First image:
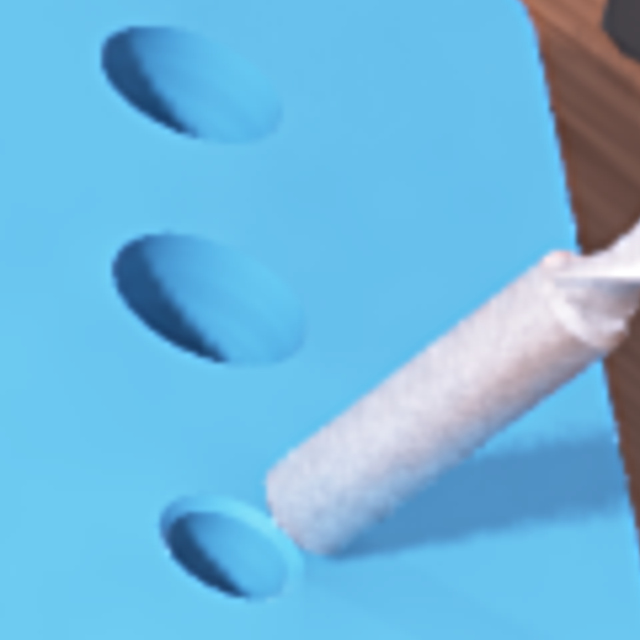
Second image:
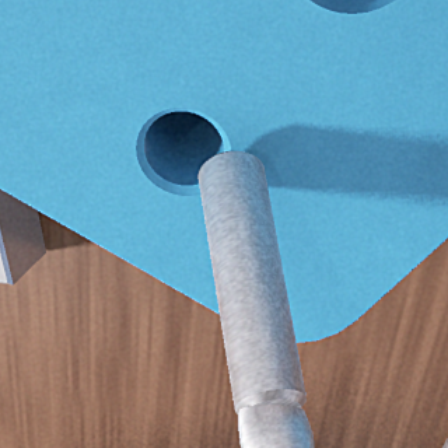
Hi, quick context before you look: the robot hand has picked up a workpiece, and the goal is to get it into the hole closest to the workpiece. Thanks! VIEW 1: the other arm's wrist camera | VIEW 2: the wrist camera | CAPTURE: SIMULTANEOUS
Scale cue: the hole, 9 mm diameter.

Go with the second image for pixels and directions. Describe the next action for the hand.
Swing the workpiece's rear end 9 deg left and 20 deg to the near side, pivoting on its leading end. Shift the workpiece 5 mm left. Then slide it straight in.
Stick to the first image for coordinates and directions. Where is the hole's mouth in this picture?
(231, 546)
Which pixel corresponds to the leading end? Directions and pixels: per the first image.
(300, 513)
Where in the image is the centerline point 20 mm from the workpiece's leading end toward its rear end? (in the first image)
(495, 366)
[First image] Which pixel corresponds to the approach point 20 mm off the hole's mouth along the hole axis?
(338, 322)
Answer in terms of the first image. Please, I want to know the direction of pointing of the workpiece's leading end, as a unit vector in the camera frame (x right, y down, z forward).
[-0.60, 0.49, 0.64]
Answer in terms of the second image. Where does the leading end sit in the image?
(230, 168)
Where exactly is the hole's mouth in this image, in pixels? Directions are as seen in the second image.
(184, 153)
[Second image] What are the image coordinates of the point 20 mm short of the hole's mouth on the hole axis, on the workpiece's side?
(178, 267)
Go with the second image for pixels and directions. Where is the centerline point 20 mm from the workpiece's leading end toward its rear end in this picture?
(258, 330)
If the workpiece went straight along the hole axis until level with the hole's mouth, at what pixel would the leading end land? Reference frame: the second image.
(230, 158)
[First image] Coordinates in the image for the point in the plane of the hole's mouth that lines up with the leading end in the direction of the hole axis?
(288, 536)
